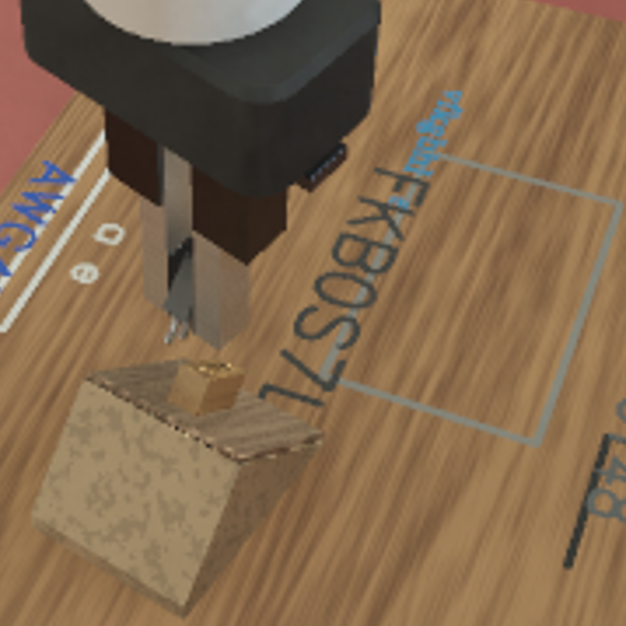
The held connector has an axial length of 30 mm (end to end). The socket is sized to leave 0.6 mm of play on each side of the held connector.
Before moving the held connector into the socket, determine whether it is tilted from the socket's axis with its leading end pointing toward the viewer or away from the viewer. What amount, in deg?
10° away
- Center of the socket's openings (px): (215, 367)
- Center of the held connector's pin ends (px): (182, 337)
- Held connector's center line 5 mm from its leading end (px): (188, 324)
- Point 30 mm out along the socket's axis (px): (250, 279)
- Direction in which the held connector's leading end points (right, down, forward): [-0.37, 0.87, 0.34]
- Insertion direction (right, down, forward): [-0.36, 0.92, 0.16]
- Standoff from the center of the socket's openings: 3.0 mm
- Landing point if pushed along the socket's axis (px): (178, 346)
